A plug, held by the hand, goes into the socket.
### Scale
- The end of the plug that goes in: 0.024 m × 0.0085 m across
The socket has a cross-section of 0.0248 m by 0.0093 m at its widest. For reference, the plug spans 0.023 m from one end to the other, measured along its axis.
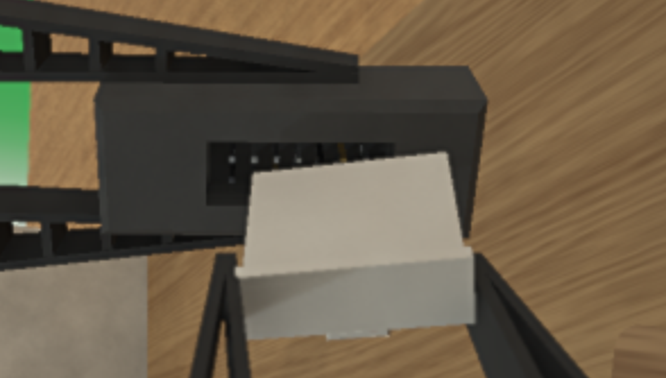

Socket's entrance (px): [298, 175]
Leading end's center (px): [351, 190]
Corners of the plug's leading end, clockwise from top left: [253, 172], [446, 151], [448, 209], [262, 227]
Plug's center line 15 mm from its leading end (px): [353, 257]
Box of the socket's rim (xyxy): [206, 141, 395, 207]
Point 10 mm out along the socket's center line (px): [301, 205]
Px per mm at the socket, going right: 7.5
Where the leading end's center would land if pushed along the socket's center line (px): [347, 172]
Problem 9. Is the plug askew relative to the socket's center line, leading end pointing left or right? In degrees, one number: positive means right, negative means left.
4
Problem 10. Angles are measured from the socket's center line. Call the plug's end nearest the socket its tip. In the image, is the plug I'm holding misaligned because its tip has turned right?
Yes
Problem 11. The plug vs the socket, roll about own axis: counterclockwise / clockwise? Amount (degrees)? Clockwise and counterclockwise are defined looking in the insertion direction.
9° counterclockwise
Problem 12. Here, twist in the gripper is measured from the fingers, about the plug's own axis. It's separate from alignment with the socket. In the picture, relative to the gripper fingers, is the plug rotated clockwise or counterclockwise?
It's rotated counterclockwise.
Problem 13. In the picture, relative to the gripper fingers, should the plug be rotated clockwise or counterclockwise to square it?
It should be rotated clockwise.
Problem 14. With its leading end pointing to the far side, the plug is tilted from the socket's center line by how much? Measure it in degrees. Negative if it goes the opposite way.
-7
